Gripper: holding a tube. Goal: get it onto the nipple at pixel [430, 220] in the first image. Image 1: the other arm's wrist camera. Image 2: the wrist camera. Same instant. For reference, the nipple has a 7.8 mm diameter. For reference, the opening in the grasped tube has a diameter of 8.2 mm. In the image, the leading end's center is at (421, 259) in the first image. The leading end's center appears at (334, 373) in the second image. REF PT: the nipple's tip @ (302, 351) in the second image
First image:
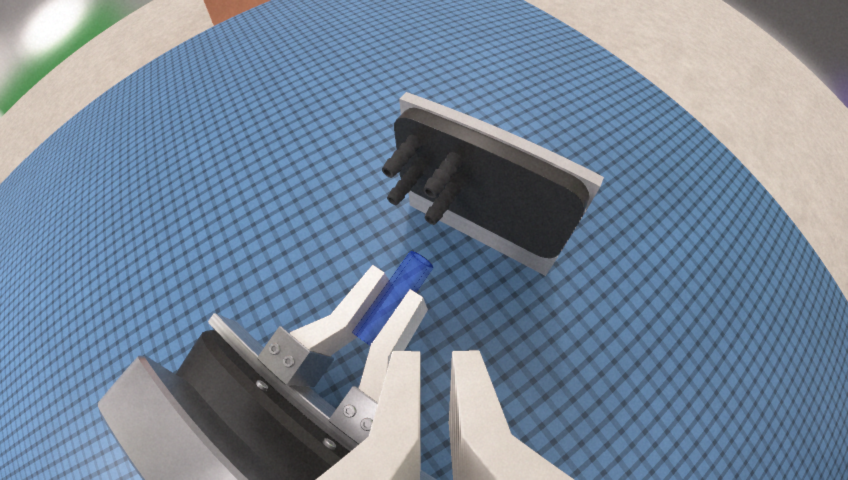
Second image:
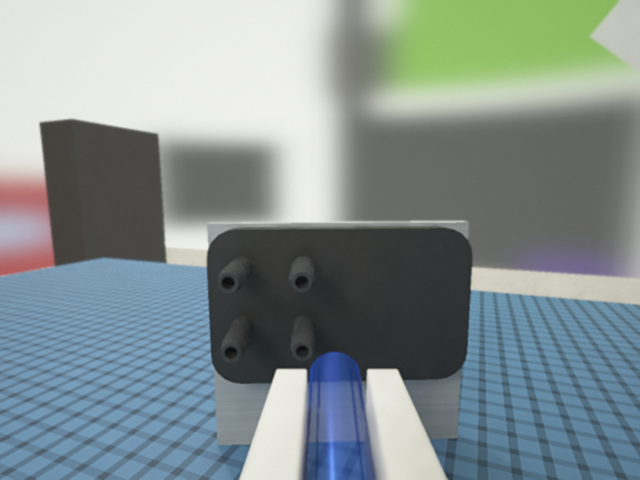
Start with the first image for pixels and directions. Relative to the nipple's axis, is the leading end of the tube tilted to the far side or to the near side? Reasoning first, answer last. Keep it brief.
If it were straight, the tube would be seen about 69° from end-on
It's seen about 77° from end-on
Its back end leans 77 - 69 = 8° to the far side, so its leading end points to the near side
=> Near side
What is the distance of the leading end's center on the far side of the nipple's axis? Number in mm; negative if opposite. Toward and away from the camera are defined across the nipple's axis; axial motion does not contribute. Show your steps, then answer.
The first image: leading end at (421, 259), nipple at (430, 220)
The second image: leading end at (334, 373), nipple at (302, 351)
Let g be the gap along the axis, d the offset away from the first image's camera, and s the offset to the right in the first image
s ≈ 7.1 mm
In the first image it looks 15.5 mm out along the axis: 0.89 g + 0.45 d - 0.01 s = 15.5
In the second image it looks 5.1 mm out along the axis: 0.4 g + 0.89 d + 0.24 s = 5.1
Solving: g = 20.1 mm, d = -5.2 mm
=> -5.2
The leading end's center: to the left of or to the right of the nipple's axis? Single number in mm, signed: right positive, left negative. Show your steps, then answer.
Leading end at (421, 259), nipple at (430, 220)
Gap along the axis ≈ 20.0 mm
Pushed straight on, it lands at (445, 225)
Its miss has a component of 15.6 px right
Scale that way ≈ 2.2 px/mm
Offset = 15.6 / 2.2 = 7.1 mm
=> 7.1
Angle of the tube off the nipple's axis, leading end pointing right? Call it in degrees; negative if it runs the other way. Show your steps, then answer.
Leading end at (421, 259)
30 mm back along its center line: (380, 317)
If it were straight, that would be at (381, 316)
The difference has a component of 0.2 px left
At about 2.47 px/mm, that's 0.2 / 2.47 = 0.1 mm
Its back end leans asin(0.1 / 30) = 0° that way
=> 0
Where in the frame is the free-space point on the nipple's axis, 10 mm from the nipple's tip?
(418, 236)
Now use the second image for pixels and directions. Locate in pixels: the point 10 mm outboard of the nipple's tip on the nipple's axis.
(301, 366)
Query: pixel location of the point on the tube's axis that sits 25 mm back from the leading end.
(338, 451)
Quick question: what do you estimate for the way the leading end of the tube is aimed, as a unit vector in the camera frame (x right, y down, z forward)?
[0.00, -0.27, 0.96]
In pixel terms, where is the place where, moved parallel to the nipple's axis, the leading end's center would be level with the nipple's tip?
(330, 342)
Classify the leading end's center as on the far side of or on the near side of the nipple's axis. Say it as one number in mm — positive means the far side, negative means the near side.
-2.4
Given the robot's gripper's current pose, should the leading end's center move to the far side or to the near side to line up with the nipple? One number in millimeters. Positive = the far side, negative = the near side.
2.4
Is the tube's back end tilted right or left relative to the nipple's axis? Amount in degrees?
Left, 3 degrees
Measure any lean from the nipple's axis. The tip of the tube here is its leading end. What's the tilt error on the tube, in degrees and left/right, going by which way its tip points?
3° right
